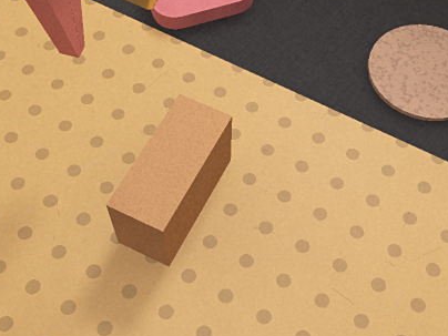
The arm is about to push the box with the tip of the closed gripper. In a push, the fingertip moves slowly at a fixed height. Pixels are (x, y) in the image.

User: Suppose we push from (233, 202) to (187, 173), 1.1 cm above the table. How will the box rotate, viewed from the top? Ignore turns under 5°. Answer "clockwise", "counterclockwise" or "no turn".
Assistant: counterclockwise

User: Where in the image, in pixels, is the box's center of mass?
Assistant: (174, 180)

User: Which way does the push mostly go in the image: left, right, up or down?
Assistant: left
